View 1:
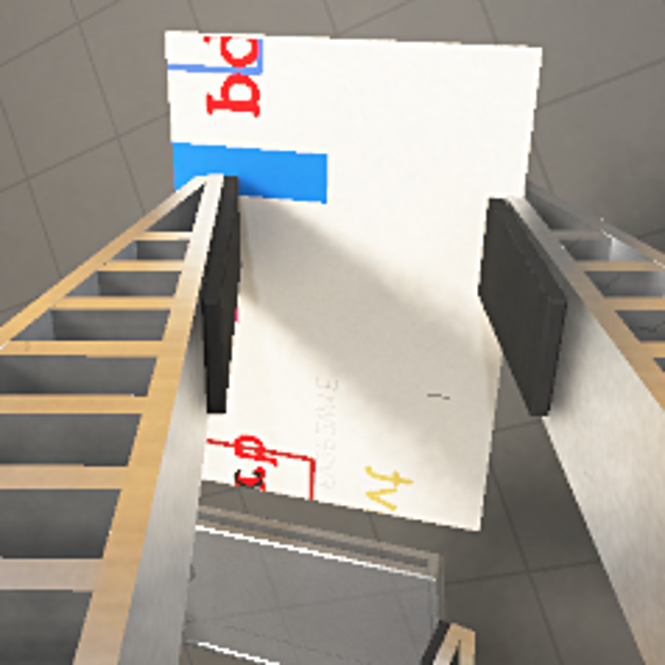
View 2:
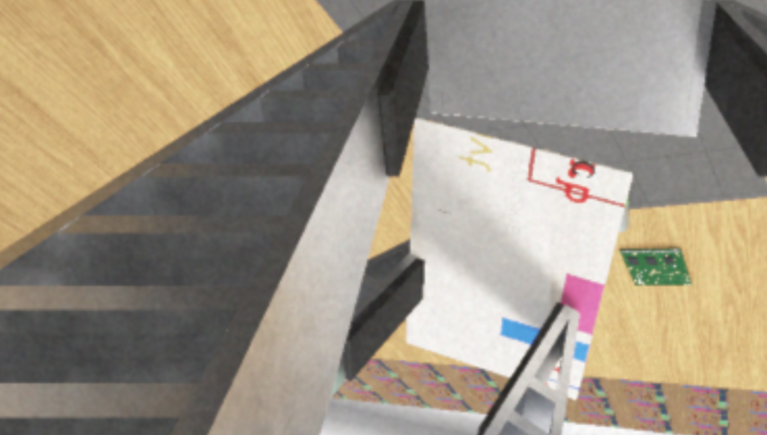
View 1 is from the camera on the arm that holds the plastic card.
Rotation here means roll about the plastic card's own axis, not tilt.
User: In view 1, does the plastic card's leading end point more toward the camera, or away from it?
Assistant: away
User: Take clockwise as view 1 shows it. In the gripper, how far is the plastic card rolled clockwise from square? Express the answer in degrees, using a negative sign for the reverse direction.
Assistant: 14
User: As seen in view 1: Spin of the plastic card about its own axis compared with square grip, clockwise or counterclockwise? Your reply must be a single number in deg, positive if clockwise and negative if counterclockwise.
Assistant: 14
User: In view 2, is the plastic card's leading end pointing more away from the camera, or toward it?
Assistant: toward
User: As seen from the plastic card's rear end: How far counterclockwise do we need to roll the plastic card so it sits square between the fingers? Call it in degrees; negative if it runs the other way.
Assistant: 14
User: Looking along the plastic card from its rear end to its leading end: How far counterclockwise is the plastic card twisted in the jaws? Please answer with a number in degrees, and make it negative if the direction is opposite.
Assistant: -14
